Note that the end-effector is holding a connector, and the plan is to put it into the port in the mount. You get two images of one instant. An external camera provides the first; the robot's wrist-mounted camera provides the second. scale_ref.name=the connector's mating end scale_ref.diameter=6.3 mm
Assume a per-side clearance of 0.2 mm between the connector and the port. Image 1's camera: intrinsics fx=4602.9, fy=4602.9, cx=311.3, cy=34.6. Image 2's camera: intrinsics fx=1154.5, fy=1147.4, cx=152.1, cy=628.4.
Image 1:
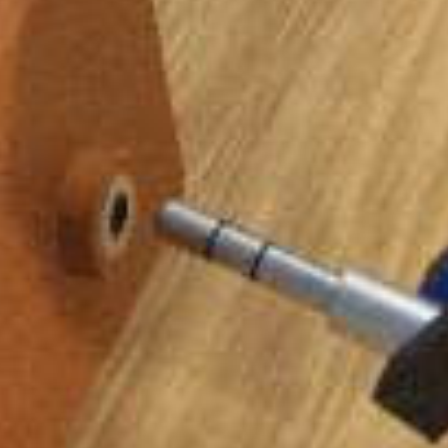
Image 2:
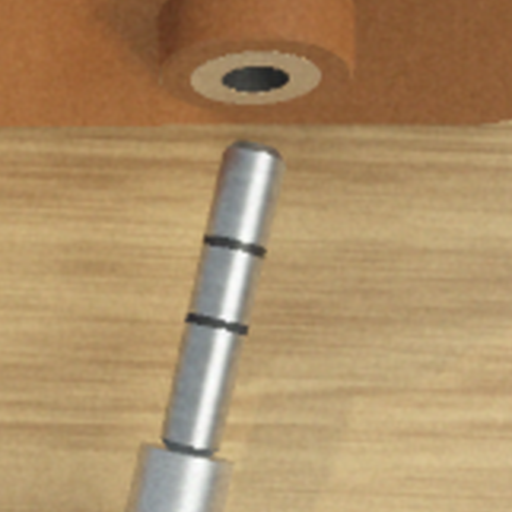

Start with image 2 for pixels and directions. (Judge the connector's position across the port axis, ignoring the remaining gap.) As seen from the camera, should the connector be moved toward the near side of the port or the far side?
far
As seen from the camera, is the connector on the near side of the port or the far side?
near
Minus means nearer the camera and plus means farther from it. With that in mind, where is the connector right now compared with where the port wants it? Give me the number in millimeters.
-1.3 mm
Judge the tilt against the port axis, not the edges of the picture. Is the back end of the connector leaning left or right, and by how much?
Left, 13.2°
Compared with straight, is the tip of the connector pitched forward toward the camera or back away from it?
The tip is pitched forward toward the camera.
